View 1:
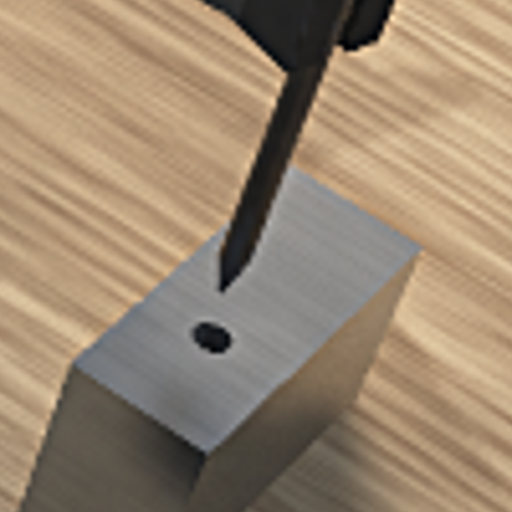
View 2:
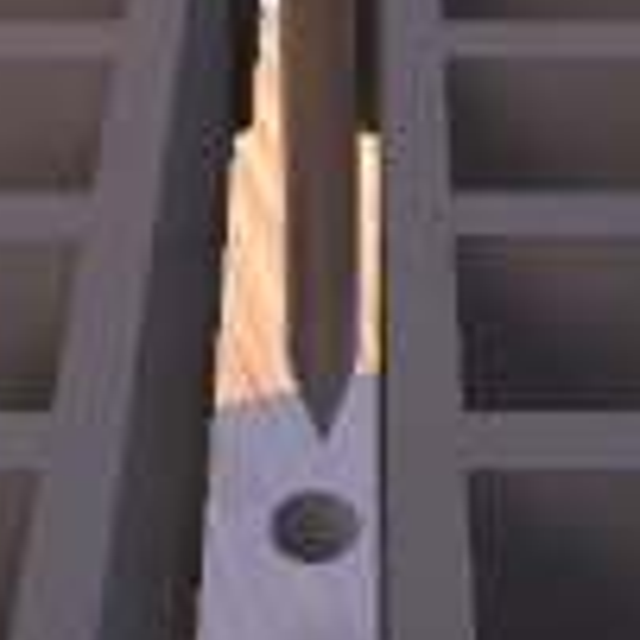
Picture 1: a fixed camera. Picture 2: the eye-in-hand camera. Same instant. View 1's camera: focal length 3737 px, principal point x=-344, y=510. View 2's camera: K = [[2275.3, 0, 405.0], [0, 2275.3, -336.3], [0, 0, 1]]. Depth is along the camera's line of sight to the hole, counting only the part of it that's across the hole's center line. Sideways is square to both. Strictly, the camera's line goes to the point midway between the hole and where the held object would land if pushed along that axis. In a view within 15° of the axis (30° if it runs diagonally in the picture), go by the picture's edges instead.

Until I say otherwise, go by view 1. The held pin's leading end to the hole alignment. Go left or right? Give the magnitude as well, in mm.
right, 1.1 mm

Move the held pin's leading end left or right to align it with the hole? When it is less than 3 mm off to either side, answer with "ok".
ok

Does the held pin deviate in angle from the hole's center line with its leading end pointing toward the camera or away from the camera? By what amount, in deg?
0 degrees
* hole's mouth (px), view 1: x=211, y=337
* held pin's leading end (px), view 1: x=221, y=291
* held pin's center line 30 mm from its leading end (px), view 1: x=281, y=136
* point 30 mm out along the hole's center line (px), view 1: x=270, y=186
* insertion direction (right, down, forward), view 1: [-0.16, 0.66, 0.73]
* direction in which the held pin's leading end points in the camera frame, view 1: [-0.16, 0.66, 0.73]
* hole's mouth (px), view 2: x=314, y=526
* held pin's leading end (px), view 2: x=322, y=437
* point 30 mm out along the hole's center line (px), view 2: x=310, y=160
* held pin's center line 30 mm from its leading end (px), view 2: x=320, y=48
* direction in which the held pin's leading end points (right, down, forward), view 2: [-0.01, 0.89, 0.45]
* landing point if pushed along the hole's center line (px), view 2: x=323, y=538
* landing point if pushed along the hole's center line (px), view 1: x=204, y=334
